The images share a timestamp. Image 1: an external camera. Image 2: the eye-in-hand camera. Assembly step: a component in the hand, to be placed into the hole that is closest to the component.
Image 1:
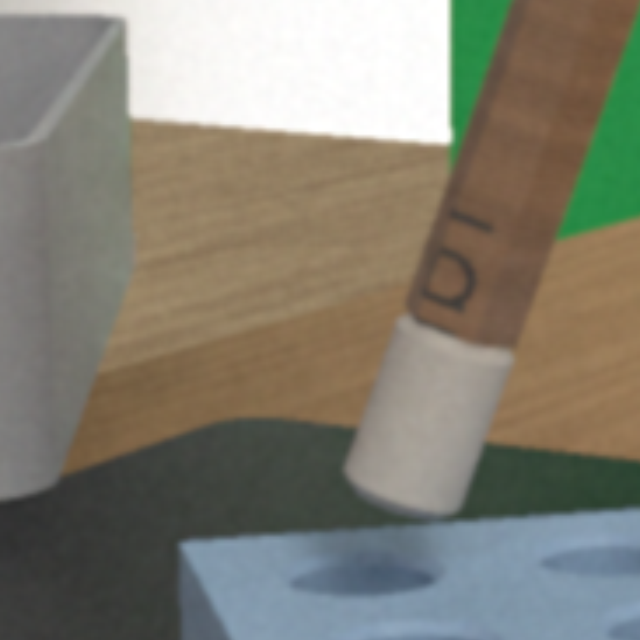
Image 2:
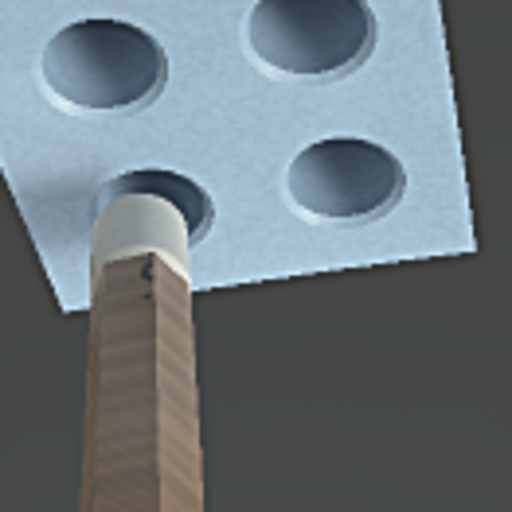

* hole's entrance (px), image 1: (362, 573)
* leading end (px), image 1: (398, 500)
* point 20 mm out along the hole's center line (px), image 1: (358, 305)
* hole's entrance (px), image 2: (151, 214)
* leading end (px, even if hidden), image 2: (139, 231)
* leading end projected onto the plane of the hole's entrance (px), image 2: (140, 194)
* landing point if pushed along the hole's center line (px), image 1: (399, 568)
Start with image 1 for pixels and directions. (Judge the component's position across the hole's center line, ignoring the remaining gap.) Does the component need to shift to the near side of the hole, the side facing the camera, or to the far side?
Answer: near
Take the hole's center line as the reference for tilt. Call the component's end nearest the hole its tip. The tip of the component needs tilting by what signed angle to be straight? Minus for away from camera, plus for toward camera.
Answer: +2.2°
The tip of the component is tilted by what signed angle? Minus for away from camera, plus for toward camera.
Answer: -2.2°
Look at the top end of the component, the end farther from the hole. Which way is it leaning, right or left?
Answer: Right
